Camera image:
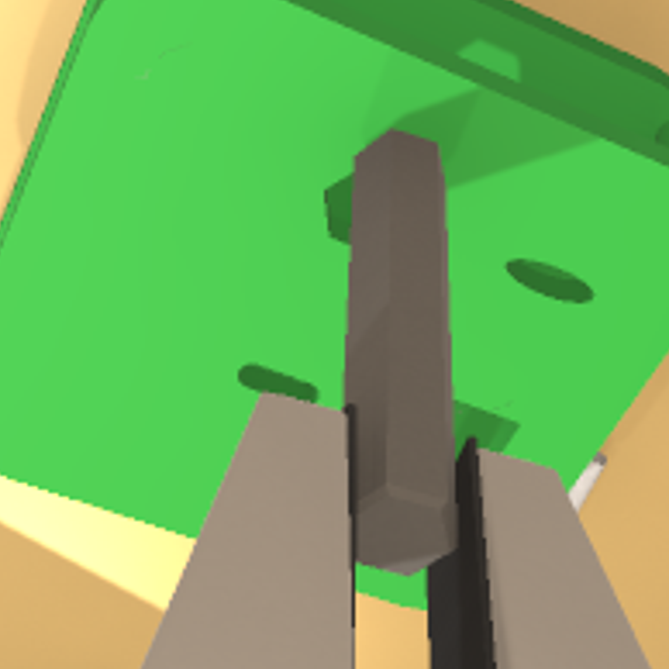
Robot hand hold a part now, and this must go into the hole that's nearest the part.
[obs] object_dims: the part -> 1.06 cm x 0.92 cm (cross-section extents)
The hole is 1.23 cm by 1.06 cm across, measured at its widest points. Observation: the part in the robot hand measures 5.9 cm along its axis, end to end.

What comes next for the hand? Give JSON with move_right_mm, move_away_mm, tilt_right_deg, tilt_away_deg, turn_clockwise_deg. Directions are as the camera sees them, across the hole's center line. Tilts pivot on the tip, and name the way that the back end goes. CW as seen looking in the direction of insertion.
{"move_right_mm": -3.1, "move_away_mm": 6.2, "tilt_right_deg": 1, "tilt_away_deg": 0, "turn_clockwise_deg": 6}
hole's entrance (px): [373, 210]
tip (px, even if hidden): [400, 167]
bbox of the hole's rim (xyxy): [324, 165, 422, 254]
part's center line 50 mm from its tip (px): [398, 462]
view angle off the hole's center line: 31.9°
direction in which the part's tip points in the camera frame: [-0.02, -0.63, 0.77]
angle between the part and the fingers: 1.2°
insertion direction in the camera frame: [-0.04, -0.64, 0.77]
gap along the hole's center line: 1.2 mm
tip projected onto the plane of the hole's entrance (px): [400, 161]
